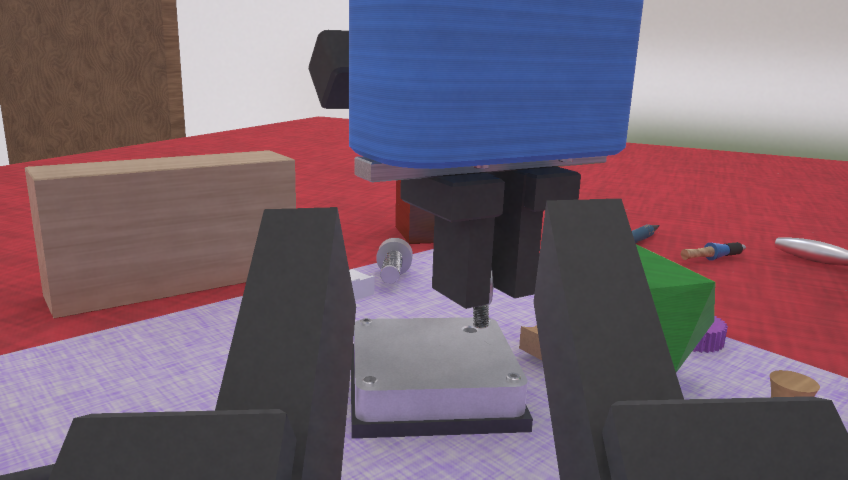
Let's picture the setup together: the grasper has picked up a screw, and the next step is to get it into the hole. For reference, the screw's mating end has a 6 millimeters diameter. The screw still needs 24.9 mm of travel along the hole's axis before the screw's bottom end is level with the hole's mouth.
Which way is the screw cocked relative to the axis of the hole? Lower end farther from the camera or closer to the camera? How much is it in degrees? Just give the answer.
2° closer
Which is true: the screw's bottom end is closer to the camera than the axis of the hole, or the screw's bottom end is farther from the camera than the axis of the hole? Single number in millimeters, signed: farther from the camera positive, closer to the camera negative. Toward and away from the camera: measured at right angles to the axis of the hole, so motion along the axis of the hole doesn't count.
-51.4
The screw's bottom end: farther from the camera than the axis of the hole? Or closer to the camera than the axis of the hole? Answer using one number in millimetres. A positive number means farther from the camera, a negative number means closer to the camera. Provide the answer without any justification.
-51.4
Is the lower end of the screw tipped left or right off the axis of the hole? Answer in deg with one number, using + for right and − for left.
3
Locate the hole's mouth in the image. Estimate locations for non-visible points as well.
(470, 329)
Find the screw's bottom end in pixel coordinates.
(480, 325)
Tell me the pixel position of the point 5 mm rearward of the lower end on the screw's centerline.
(480, 313)
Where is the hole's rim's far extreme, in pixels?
(470, 326)
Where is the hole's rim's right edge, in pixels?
(477, 329)
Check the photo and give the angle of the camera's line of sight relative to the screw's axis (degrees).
68
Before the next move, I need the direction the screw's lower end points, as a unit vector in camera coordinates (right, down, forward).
[0.02, 0.97, 0.25]
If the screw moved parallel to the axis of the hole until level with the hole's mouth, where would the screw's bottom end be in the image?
(477, 386)
